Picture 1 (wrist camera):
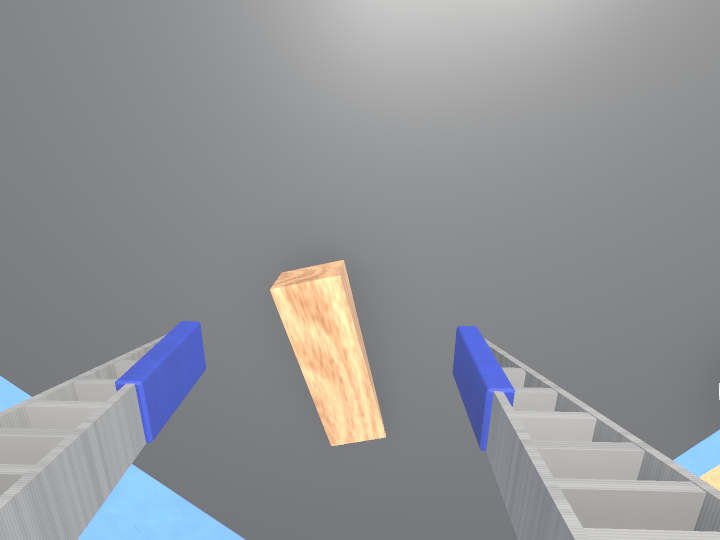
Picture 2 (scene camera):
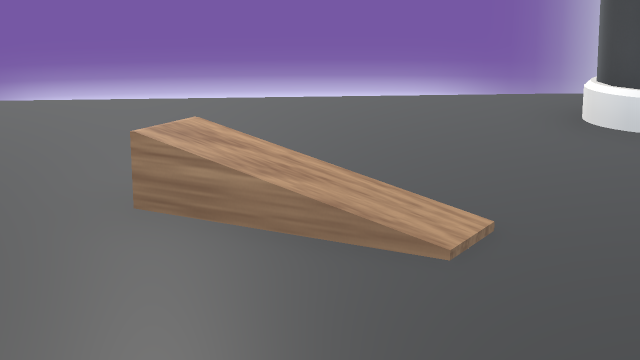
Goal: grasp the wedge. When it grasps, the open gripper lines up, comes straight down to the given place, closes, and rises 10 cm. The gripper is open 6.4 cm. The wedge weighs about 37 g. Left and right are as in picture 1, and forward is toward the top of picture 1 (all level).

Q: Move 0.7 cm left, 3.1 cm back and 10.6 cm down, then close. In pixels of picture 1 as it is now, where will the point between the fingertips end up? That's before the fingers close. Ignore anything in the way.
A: [337, 301]

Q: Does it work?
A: Yes.

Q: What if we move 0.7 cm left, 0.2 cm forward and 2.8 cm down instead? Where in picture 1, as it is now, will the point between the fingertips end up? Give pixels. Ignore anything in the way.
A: [315, 301]

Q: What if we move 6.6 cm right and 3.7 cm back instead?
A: [566, 470]
